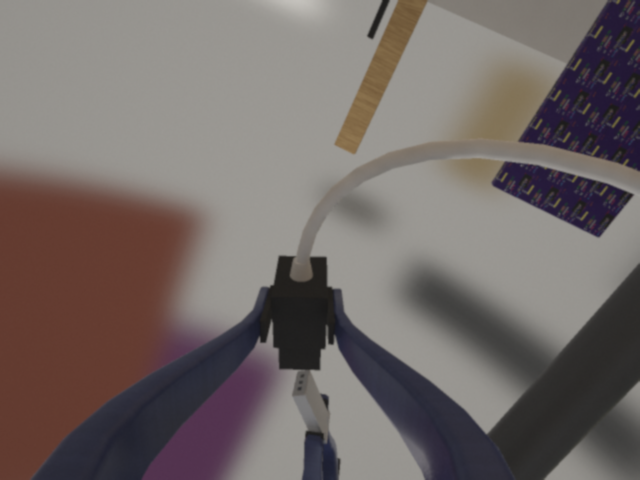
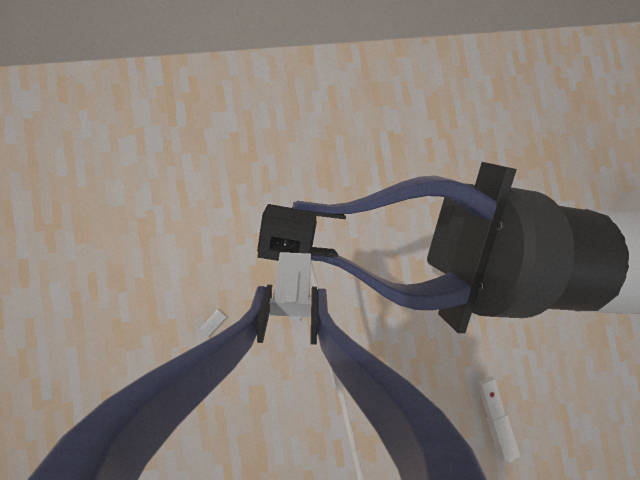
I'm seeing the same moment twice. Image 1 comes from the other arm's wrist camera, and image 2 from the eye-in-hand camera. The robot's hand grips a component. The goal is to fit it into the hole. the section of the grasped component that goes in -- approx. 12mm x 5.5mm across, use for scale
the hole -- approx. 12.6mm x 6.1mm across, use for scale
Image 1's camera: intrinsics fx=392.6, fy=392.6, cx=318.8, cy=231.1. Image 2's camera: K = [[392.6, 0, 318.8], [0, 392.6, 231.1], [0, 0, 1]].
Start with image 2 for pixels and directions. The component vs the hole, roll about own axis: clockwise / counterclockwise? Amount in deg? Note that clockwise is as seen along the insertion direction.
counterclockwise, 7°
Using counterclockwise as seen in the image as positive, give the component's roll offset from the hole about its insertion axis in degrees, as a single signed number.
7
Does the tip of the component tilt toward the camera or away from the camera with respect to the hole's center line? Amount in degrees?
toward, 18°
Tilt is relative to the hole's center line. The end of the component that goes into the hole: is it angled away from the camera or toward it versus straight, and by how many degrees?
Toward the camera, 18°
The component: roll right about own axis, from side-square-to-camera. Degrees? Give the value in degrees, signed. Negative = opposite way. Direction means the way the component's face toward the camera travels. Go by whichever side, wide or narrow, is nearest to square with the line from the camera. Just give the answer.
-3
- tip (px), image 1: [300, 382]
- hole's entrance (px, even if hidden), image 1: [301, 348]
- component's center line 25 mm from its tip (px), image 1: [320, 424]
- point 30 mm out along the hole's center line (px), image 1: [300, 401]
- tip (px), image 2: [295, 258]
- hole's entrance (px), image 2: [284, 245]
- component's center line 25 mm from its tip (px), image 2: [290, 304]
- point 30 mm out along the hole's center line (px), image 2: [278, 272]
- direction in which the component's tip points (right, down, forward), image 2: [0.01, -0.56, 0.83]
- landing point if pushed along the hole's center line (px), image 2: [296, 248]
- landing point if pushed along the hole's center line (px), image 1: [301, 358]
